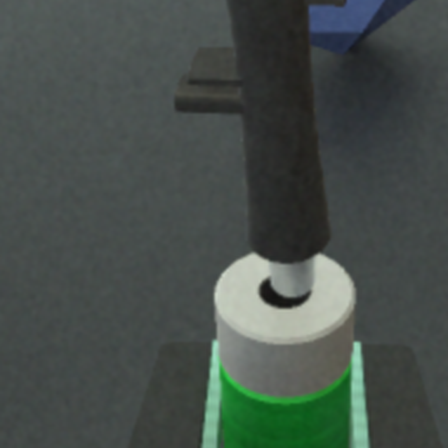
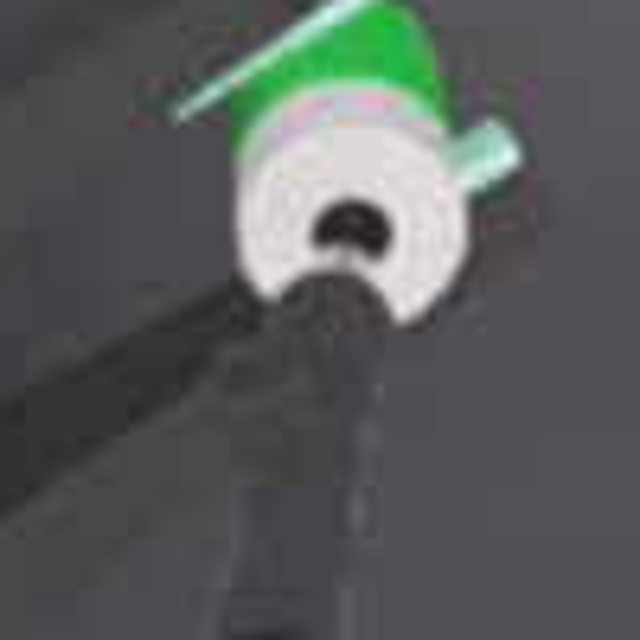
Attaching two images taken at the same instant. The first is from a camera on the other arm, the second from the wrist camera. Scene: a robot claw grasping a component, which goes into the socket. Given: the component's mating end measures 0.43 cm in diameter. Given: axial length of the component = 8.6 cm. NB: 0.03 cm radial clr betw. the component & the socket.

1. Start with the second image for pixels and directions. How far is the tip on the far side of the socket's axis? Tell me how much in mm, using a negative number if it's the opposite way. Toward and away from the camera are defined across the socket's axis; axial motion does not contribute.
+1.3

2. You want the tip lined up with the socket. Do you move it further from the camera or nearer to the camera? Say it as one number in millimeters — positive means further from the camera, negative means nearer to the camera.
-1.3

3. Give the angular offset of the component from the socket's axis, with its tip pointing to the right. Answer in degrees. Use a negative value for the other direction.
+7

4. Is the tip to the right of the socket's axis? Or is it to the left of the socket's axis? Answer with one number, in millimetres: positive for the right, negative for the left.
-1.0
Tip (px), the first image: (293, 280)
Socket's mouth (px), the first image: (285, 290)
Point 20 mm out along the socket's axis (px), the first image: (283, 117)
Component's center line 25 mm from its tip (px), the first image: (273, 68)
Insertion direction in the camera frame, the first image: [0.01, 0.83, 0.56]
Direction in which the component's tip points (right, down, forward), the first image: [0.07, 0.76, 0.65]
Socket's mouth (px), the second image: (352, 235)
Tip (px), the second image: (340, 275)
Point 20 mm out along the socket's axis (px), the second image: (370, 399)
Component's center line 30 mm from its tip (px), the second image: (291, 549)
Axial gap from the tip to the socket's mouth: 2.5 mm
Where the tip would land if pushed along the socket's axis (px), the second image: (338, 256)
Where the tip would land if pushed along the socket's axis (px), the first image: (293, 300)

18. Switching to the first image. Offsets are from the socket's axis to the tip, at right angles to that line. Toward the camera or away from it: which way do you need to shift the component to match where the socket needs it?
Away

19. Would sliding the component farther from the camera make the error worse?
No
